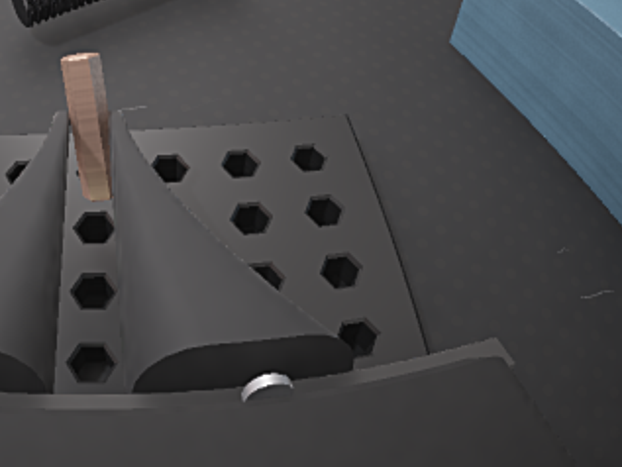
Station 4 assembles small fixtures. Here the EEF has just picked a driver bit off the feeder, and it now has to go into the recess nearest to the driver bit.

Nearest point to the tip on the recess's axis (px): [90, 195]
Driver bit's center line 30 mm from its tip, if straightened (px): [91, 105]
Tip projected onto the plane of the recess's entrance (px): [106, 227]
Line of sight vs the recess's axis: 34°
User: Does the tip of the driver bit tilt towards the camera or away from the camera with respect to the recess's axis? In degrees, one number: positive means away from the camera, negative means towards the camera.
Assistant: -34
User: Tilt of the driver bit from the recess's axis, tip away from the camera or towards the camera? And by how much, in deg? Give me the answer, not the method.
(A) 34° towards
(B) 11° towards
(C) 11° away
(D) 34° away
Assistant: A
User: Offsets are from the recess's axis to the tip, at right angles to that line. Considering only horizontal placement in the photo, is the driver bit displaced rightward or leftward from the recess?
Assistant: It's displaced rightward.
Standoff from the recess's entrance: 14 mm
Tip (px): [102, 196]
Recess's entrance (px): [95, 227]
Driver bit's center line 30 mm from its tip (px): [82, 71]
